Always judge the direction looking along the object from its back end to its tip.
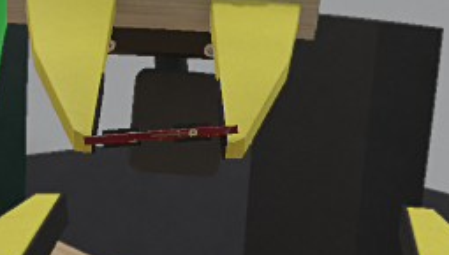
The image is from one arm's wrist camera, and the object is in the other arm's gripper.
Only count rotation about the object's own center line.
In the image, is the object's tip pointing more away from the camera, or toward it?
Toward
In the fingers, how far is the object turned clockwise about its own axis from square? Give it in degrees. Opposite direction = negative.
6.9
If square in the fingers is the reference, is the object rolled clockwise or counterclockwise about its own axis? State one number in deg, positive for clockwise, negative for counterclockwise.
6.9
